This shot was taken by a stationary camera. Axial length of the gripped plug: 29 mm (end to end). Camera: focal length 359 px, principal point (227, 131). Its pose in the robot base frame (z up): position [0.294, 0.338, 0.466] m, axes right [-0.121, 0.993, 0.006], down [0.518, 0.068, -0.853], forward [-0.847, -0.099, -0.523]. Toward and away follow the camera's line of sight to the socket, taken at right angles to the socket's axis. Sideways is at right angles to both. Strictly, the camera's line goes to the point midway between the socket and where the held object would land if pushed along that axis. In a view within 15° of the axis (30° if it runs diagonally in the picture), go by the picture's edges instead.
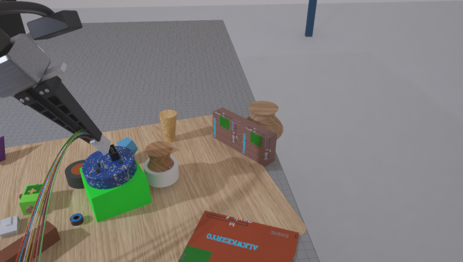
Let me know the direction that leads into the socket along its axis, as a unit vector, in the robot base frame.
[-0.06, 0.08, -1.00]
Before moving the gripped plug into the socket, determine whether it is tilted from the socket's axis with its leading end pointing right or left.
Right
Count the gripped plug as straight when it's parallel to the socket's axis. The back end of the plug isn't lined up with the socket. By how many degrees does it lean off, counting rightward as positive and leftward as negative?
-24°
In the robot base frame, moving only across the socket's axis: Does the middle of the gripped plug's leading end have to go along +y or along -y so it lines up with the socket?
+y
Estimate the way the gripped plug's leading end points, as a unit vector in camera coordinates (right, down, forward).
[0.41, 0.60, 0.69]
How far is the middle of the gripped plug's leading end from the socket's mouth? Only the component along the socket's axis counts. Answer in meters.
0.004 m
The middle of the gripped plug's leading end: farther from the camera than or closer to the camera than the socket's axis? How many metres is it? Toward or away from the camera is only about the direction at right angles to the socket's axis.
Hard to tell from this view: probably between 0.006 m closer and 0.005 m farther. I'd look again from closer, or from another side.
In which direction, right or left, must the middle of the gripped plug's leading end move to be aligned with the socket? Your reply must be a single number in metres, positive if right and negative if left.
+0.005
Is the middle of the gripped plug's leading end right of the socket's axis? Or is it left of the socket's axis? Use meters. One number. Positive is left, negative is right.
+0.005
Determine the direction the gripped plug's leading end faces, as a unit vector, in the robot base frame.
[-0.32, 0.38, -0.87]
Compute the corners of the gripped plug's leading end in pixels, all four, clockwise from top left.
(107, 143), (111, 142), (108, 153), (103, 154)
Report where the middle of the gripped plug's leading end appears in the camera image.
(107, 148)
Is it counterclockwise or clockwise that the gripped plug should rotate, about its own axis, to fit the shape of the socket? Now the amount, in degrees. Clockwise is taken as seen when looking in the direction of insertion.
Unclear from this view: probably between 19 deg counterclockwise and 49 deg counterclockwise. A closer look or another angle would help.
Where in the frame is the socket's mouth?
(111, 149)
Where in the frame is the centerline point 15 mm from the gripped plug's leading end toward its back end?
(100, 142)
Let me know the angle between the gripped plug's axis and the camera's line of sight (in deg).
57 deg
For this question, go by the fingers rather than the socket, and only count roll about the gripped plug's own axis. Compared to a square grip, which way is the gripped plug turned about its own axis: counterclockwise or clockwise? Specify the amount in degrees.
Unclear from this view: somewhere between 12 deg clockwise and 18 deg counterclockwise. I'd look again from closer, or from another side.
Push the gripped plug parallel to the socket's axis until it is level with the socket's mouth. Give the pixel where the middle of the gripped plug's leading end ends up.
(108, 150)
